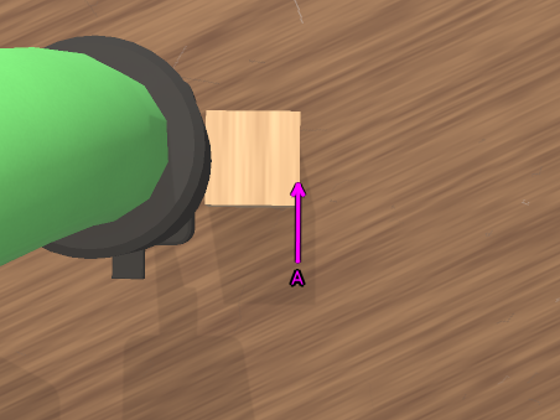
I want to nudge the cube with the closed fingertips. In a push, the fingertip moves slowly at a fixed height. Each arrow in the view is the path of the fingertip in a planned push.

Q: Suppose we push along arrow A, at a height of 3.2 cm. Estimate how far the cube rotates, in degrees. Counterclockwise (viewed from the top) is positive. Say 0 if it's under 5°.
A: 22
